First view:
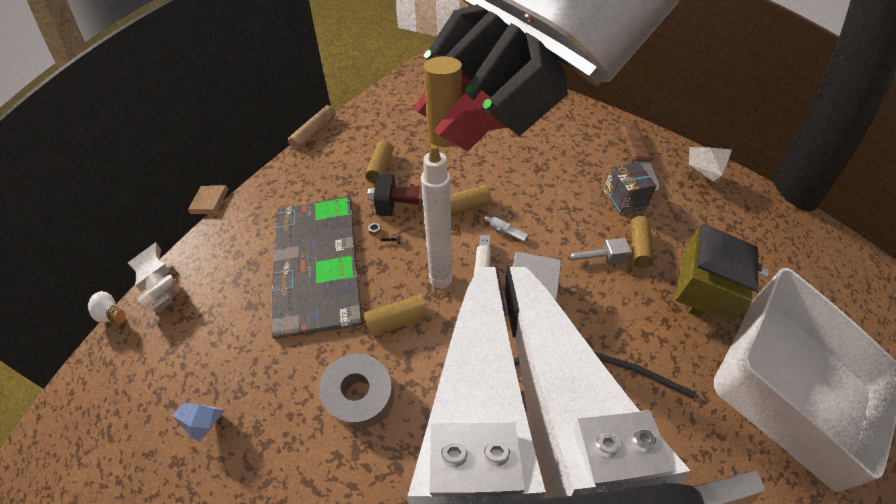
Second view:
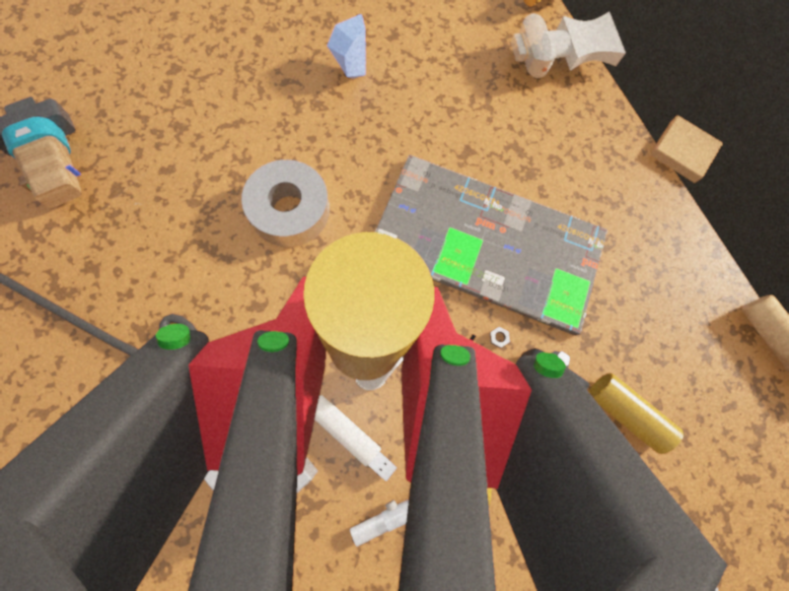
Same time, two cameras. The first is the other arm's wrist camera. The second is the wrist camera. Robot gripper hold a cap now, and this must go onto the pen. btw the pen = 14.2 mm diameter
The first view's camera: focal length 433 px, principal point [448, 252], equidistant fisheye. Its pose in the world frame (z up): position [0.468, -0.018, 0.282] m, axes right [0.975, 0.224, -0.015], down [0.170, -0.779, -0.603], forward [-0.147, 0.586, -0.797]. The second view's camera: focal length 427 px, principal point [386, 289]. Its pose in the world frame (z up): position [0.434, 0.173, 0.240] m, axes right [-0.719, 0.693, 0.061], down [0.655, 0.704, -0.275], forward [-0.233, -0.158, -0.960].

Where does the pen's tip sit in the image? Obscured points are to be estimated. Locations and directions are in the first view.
[434, 146]
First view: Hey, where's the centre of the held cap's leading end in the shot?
[444, 137]
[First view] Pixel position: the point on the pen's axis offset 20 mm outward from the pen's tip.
[432, 116]
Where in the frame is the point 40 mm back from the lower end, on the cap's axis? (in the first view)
[442, 72]
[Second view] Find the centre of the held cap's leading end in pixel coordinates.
[365, 342]
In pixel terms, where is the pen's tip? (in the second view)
[382, 330]
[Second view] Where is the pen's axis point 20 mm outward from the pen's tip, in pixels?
[387, 313]
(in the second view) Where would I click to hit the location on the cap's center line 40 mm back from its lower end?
[369, 299]
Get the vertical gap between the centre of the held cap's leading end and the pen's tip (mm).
7.4 mm
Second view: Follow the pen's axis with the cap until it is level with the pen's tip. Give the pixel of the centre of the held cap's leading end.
[365, 346]
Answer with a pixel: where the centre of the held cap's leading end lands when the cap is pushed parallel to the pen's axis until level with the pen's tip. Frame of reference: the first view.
[444, 147]
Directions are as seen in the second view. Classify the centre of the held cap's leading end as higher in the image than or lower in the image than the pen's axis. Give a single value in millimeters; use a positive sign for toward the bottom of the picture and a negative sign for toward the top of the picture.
4.2
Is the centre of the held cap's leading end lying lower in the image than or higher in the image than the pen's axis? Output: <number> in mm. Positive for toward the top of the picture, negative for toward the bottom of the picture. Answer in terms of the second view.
-4.2
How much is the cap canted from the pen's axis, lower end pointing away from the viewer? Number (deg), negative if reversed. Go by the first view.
0
